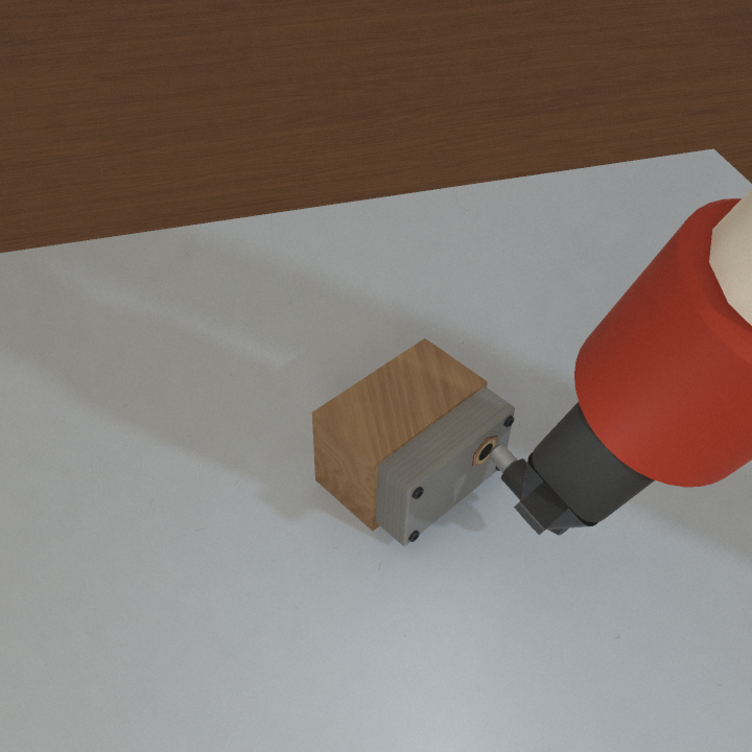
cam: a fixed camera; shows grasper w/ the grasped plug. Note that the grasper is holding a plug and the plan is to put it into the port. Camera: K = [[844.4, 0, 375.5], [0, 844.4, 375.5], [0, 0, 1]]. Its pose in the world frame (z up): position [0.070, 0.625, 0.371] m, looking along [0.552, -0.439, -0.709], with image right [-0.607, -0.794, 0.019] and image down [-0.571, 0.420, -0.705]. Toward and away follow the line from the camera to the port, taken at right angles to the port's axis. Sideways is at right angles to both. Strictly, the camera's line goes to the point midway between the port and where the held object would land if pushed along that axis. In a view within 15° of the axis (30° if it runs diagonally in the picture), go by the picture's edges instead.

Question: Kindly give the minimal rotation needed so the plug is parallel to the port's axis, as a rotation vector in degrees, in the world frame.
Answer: [-1, 8, 7]

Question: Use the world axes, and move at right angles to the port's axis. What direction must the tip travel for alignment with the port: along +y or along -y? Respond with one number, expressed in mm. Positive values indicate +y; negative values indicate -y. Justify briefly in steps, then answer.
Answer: Move down in the image ≈ 3.8 mm, along [-0.09, 0.81, -0.58]
Move farther from the camera ≈ 1.9 mm, along [0.06, -0.58, -0.81]
y: 3.8 × 0.81 + 1.9 × -0.58 = 2.0 mm
Final answer: 2.0

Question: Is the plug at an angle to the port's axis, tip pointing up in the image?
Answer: Yes

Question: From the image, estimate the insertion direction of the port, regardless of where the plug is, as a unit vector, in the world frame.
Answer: [0.99, 0.11, 0.00]

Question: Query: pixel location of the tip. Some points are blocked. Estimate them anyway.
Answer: [494, 449]

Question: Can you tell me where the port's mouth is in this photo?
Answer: [485, 451]

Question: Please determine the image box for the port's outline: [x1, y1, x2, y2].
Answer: [478, 443, 492, 460]

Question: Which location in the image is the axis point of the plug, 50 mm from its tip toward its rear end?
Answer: [561, 523]

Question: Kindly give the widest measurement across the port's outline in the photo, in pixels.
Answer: 21 px

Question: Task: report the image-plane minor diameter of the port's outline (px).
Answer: 8 px

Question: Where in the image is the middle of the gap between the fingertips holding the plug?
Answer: [544, 506]

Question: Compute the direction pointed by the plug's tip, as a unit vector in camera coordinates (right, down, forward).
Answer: [-0.58, -0.68, 0.45]

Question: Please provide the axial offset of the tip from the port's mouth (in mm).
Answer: 3.8 mm

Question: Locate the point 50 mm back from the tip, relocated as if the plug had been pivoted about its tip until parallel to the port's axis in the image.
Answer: [574, 508]

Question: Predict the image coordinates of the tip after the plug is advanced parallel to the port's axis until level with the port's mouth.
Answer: [489, 445]
